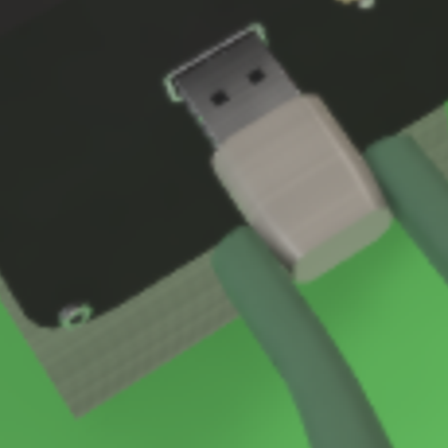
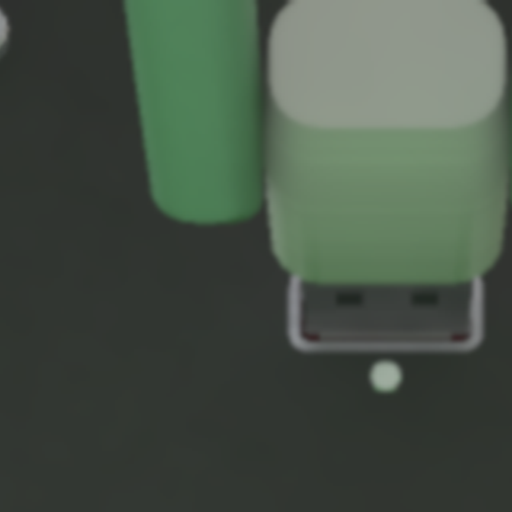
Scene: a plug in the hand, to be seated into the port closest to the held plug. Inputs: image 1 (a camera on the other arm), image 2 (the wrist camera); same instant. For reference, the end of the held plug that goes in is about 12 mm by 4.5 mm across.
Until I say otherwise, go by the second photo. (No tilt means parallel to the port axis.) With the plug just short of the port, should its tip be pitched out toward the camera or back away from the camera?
Out toward the camera
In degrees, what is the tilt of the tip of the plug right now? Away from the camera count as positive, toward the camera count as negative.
+4°
